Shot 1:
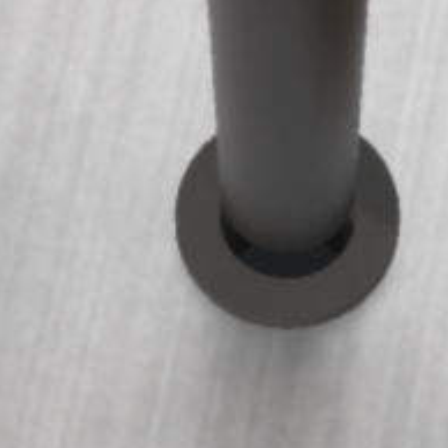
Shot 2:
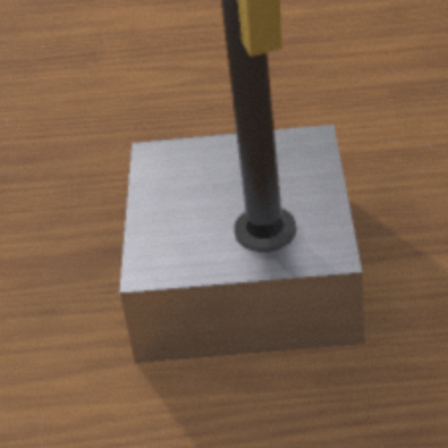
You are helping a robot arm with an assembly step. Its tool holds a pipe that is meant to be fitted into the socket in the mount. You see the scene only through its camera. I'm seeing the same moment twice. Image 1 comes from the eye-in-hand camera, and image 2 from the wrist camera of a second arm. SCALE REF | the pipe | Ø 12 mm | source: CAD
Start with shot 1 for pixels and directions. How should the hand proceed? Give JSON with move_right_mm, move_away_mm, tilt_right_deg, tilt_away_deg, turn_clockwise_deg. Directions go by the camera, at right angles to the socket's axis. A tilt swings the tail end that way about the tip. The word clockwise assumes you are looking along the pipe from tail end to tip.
{"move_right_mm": 0.0, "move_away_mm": -0.1, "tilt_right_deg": 0, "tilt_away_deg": 0, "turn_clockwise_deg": 0}
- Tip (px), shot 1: (287, 188)
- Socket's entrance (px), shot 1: (287, 213)
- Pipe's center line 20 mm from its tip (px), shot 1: (287, 91)
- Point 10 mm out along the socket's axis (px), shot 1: (286, 170)
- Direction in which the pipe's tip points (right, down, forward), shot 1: [0.00, 0.26, 0.97]
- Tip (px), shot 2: (263, 212)
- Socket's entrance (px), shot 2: (264, 225)
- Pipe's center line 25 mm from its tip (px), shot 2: (257, 152)
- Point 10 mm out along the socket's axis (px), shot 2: (262, 202)
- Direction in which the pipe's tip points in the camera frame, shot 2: [0.11, 0.85, 0.52]
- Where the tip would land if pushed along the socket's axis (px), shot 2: (265, 226)
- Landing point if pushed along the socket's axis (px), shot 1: (287, 213)

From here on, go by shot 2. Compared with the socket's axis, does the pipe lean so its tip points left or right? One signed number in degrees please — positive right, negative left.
0
